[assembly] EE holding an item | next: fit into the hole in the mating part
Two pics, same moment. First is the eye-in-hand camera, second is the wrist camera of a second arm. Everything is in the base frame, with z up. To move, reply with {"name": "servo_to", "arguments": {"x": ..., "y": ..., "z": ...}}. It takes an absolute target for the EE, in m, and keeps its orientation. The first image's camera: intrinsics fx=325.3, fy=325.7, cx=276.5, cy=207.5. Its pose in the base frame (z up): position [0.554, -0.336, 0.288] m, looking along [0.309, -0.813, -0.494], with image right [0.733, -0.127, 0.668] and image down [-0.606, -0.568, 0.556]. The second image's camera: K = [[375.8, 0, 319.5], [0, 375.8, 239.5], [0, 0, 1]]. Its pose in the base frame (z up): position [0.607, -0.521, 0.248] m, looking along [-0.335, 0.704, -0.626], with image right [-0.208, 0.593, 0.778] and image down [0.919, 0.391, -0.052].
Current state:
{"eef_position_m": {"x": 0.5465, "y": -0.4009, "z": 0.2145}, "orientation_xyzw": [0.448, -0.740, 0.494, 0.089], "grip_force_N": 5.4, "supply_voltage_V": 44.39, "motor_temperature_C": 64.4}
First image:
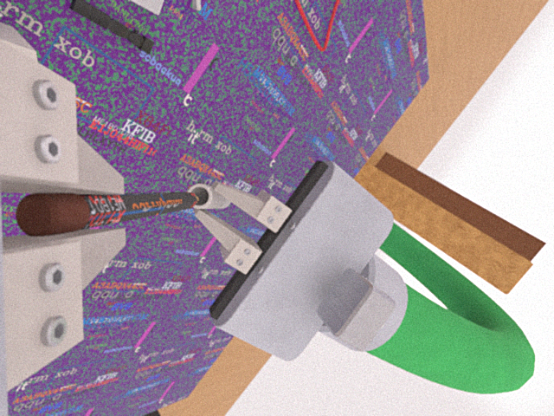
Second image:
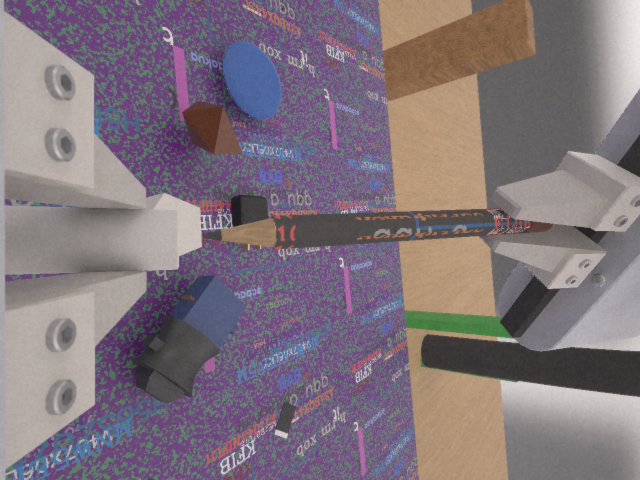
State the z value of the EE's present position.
0.2145 m
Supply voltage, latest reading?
44.39 V
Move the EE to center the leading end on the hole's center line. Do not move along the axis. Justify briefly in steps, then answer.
Now at {"x": 0.5465, "y": -0.4009, "z": 0.2145}
Move by {"x": 0.0004, "y": 0.0011, "z": -0.0015}
x: 0.5465 + 0.0004 = 0.5469
y: -0.4009 + 0.0011 = -0.3998
z: 0.2145 - 0.0015 = 0.2130
Answer: {"name": "servo_to", "arguments": {"x": 0.5469, "y": -0.3998, "z": 0.2130}}
